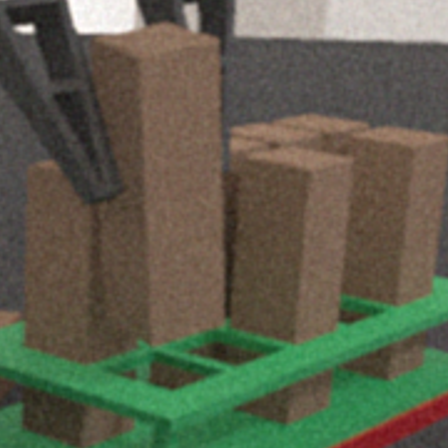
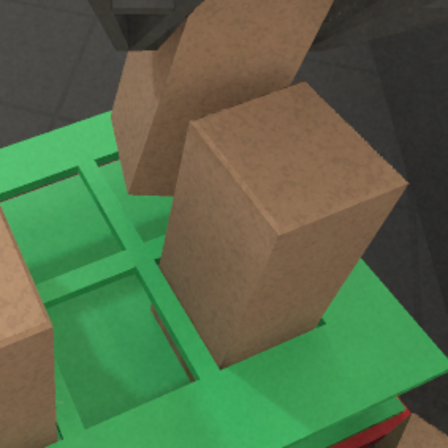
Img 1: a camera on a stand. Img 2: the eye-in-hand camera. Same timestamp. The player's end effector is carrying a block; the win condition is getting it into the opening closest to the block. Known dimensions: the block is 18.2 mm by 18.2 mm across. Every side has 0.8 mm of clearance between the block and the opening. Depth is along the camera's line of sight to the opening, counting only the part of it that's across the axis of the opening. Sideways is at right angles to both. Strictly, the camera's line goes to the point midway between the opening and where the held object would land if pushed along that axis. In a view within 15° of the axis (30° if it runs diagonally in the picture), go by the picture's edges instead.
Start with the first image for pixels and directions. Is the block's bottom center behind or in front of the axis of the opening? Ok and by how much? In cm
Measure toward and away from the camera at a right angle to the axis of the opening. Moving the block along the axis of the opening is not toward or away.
0.12 cm behind
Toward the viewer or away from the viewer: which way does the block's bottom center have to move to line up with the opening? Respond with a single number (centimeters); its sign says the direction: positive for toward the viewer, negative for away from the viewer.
0.12
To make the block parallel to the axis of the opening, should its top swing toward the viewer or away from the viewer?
Away
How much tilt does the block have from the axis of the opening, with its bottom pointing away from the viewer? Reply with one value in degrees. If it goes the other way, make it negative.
8
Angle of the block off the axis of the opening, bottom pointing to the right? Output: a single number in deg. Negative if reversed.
5
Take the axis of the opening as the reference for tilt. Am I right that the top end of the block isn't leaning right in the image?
Yes
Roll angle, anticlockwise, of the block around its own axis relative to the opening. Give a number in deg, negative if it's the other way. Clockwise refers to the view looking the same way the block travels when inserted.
-19
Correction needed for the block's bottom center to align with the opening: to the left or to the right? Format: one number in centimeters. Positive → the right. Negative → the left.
0.02
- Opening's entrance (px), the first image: (163, 370)
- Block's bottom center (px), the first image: (164, 323)
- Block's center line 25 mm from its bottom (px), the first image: (160, 212)
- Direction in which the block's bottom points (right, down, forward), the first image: [0.06, 0.88, 0.46]
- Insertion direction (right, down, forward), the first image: [-0.04, 0.94, 0.35]
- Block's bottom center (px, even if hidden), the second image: (167, 156)
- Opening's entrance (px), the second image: (162, 182)
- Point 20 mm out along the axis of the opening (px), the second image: (174, 117)
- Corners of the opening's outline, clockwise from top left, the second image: (94, 159), (179, 129), (237, 206), (143, 242)
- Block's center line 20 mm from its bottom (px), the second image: (196, 79)
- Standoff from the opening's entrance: 1.01 cm
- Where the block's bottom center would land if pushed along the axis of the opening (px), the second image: (161, 187)
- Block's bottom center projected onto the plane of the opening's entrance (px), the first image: (162, 368)
